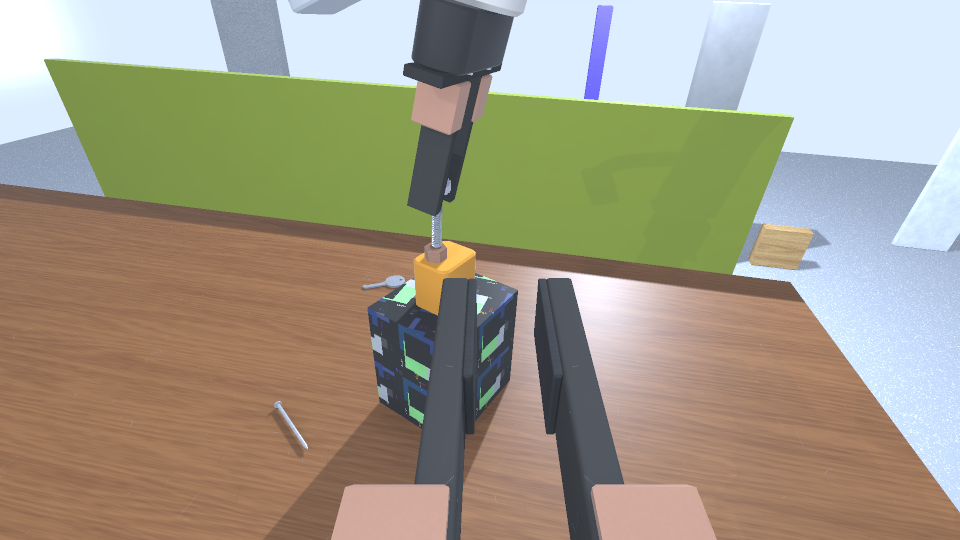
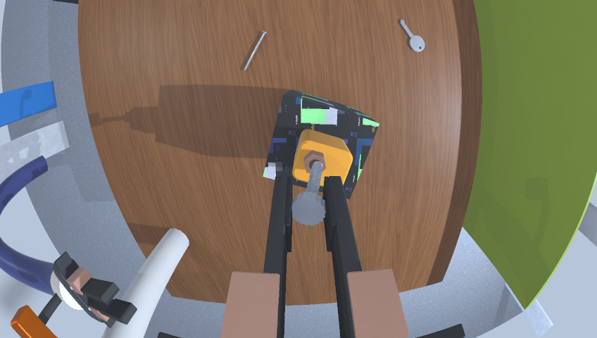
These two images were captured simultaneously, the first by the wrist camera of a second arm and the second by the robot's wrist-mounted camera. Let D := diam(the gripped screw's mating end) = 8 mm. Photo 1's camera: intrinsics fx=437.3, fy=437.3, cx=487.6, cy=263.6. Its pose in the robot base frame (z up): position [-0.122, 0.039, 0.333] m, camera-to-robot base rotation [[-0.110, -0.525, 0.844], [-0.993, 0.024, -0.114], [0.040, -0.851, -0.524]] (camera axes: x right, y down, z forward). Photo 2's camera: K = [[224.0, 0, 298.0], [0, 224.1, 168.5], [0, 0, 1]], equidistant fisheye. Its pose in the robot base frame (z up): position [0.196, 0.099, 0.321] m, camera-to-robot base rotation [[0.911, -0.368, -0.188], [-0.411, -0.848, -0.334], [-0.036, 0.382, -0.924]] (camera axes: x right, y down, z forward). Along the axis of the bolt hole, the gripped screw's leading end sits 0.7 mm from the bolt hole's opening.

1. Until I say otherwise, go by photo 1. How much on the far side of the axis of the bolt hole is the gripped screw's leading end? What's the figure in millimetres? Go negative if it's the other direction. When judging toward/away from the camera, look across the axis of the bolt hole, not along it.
1.6
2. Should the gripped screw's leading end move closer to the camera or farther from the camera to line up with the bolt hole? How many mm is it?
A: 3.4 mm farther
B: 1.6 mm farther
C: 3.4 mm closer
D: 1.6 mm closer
D
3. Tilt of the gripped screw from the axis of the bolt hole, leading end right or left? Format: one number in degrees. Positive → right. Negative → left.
-2
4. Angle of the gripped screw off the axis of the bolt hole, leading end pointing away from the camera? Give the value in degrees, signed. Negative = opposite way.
9
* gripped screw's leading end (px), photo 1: [436, 244]
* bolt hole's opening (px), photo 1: [435, 246]
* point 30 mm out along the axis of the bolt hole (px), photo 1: [434, 211]
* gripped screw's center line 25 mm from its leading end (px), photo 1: [436, 218]
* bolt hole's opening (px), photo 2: [315, 165]
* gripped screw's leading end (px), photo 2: [317, 165]
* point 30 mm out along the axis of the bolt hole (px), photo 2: [316, 182]
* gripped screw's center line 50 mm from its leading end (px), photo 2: [309, 205]
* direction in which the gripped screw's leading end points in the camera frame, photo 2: [0.17, -0.46, 0.87]
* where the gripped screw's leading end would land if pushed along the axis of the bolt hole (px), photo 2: [317, 165]
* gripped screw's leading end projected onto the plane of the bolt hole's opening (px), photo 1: [436, 245]
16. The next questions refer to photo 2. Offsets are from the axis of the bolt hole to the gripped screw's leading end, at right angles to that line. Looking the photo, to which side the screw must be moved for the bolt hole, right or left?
Left
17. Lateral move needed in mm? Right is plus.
-1.9 mm
